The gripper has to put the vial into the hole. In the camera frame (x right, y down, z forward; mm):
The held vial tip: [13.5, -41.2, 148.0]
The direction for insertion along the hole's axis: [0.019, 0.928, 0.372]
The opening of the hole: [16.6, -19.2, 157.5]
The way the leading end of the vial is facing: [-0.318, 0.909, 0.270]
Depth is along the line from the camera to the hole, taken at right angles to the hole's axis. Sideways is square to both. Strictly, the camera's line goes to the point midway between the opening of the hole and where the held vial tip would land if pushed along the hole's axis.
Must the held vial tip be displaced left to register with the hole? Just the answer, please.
No
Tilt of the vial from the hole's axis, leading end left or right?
Left
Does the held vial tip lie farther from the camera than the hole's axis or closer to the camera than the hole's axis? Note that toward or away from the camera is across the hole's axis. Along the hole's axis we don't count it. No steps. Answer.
Closer
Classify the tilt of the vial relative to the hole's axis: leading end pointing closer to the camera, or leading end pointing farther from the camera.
Closer
